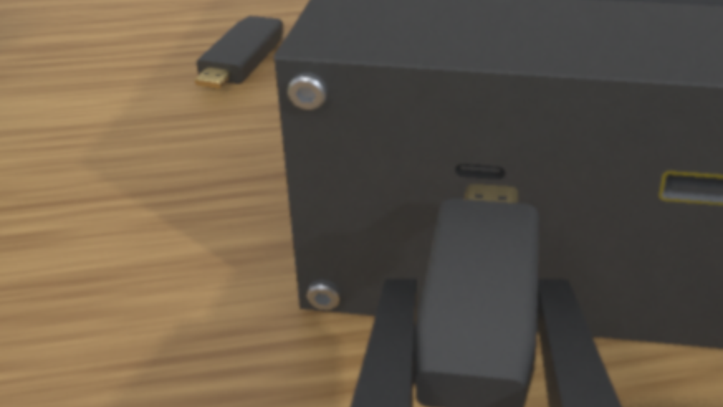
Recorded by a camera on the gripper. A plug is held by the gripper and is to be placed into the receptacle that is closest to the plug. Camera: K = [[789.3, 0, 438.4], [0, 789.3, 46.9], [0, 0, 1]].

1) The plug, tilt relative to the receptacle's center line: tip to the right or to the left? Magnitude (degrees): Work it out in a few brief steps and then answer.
Tip at (492,191)
30 mm back along its center line: (476,334)
If it were straight, that would be at (478,340)
The difference has a component of 3.3 px to the left
At about 8.03 px/mm, that's 3.3 / 8.03 = 0.4 mm
Its tail end leans asin(0.4 / 30) = 1° that way, so its tip points to the right
Final answer: 1° right
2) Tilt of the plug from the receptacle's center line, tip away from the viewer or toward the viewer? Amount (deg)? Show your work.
If it were straight, the plug would be seen about 38° from end-on
It's seen about 36° from end-on
Its tail end leans 38 - 36 = 2° toward the viewer, so its tip points away from the viewer
Final answer: 2° away
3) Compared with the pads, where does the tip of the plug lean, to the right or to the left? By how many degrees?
7° right
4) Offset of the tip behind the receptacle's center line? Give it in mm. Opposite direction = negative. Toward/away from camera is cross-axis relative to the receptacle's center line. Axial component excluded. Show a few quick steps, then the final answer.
Tip at (492,191), receptacle at (480,171)
Gap along the axis ≈ 7.4 mm
Pushed straight in, it lands at (494,163)
Its miss has a component of 9.8 px toward the viewer
Scale that way ≈ 4.86 px/mm
Offset = 9.8 / 4.86 = 2.0 mm
Final answer: -2.0
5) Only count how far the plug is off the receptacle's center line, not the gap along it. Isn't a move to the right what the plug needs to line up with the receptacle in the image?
No
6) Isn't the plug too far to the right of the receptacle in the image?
Yes
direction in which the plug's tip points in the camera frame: [0.13, -0.43, 0.89]
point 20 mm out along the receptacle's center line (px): (470,254)
